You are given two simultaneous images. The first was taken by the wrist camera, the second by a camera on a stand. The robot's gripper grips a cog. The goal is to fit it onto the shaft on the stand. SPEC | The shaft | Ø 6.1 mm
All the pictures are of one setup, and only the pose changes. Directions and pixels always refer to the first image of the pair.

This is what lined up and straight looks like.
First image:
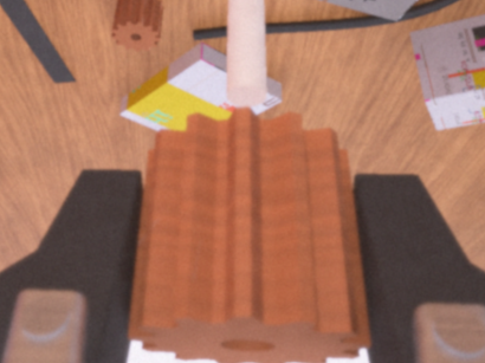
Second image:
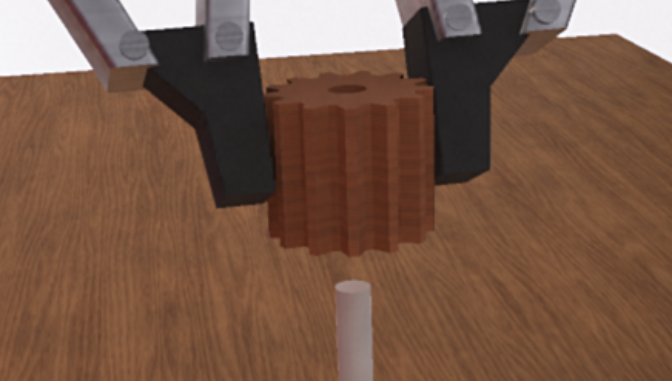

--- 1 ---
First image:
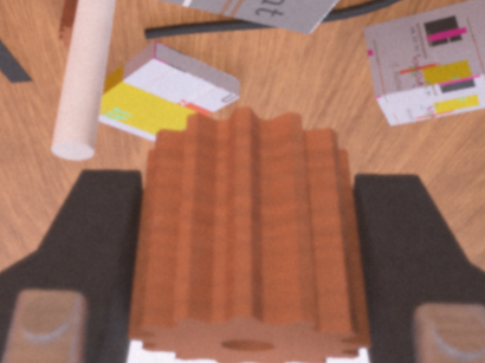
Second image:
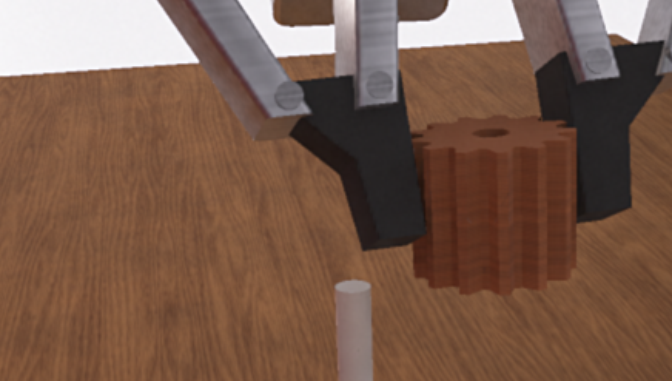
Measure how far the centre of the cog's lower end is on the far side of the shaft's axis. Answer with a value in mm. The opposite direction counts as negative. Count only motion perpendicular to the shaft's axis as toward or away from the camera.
-2.6
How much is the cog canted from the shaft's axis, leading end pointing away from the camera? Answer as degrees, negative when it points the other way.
2
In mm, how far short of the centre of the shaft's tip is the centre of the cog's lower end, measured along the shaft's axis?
0.7 mm

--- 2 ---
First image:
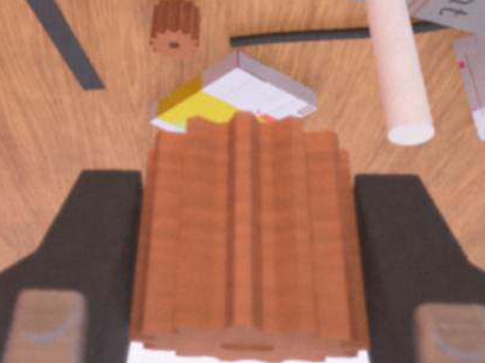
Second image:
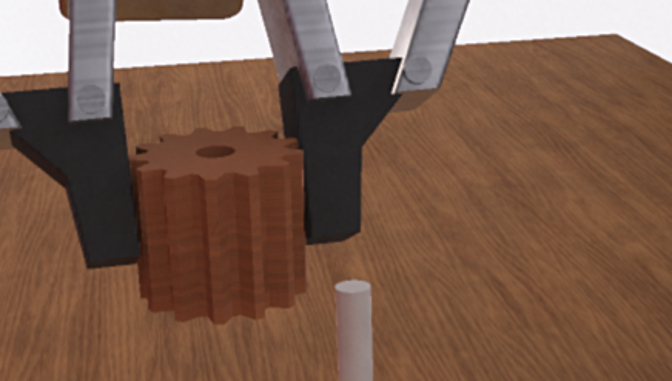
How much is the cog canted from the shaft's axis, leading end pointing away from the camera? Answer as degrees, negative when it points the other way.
-3
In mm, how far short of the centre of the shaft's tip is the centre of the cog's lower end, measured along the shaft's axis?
2.8 mm

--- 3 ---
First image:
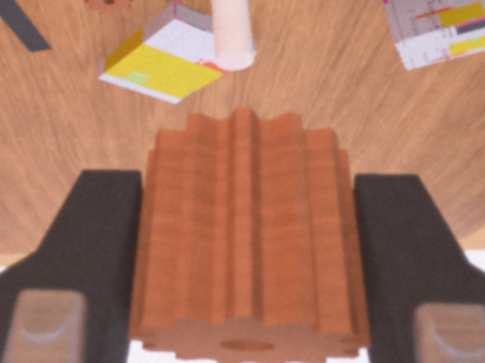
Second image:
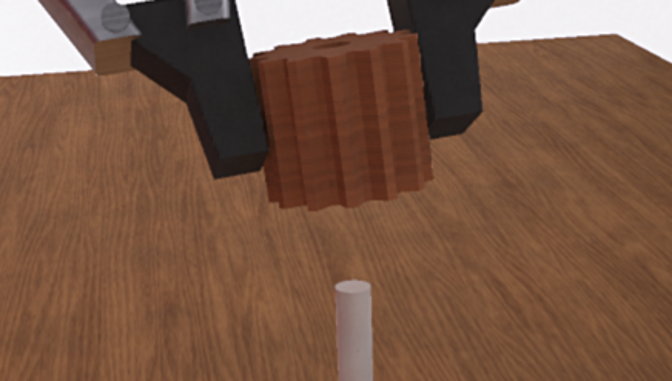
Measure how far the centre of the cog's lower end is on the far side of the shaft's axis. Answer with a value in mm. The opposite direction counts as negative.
-1.5
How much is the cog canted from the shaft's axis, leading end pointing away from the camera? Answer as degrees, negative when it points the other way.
5
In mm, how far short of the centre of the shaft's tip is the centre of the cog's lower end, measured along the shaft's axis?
17.0 mm

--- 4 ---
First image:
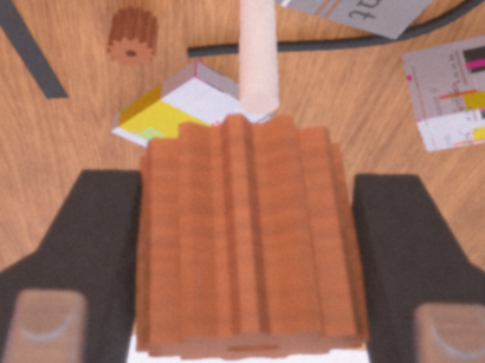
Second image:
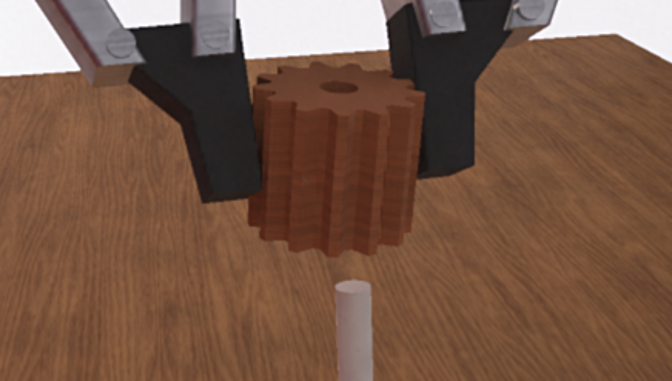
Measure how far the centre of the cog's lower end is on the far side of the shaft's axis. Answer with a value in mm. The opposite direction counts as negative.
-2.9
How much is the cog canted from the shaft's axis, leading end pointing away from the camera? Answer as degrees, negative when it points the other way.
-7
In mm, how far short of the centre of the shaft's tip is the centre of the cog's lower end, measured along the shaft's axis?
10.8 mm
